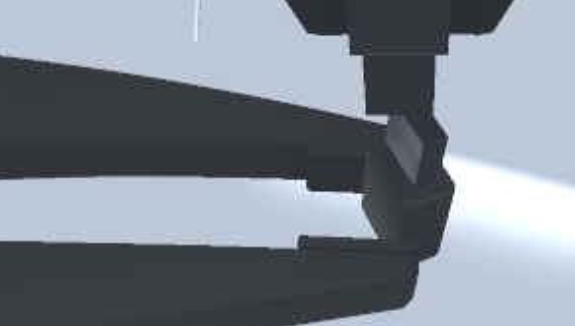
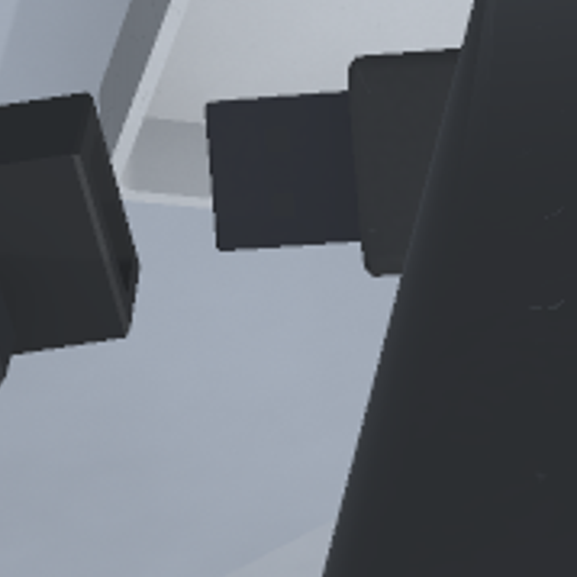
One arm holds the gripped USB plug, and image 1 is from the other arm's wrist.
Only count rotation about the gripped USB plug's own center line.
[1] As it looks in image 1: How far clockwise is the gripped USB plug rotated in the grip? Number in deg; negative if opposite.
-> -27
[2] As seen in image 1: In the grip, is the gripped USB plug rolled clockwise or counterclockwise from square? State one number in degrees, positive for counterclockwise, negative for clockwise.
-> +27
